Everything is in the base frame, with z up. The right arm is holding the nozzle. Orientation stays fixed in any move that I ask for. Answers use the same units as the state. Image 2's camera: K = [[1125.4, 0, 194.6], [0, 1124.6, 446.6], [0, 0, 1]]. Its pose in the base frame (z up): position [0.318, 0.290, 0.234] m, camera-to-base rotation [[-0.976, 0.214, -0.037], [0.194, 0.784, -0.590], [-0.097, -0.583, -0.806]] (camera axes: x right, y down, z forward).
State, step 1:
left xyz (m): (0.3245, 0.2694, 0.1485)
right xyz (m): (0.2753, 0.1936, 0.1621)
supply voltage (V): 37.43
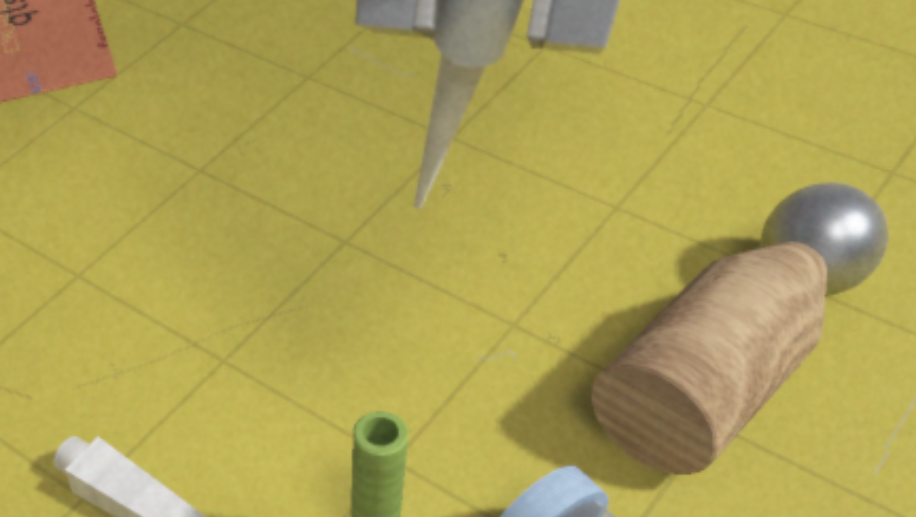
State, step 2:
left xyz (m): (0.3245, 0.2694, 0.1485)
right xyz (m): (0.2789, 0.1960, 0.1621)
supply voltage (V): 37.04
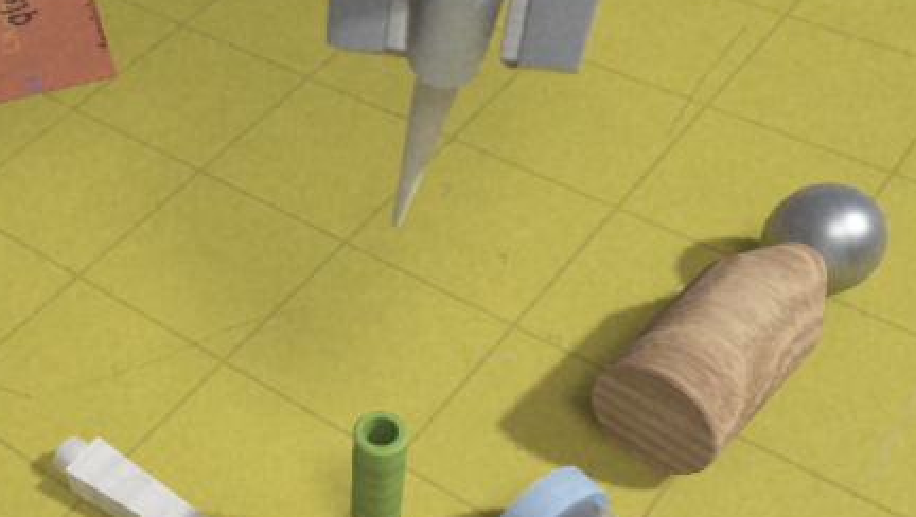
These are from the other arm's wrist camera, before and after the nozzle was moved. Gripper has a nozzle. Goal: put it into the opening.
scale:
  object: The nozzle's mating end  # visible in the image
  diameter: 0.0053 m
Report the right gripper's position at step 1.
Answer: (0.2753, 0.1936, 0.1621)
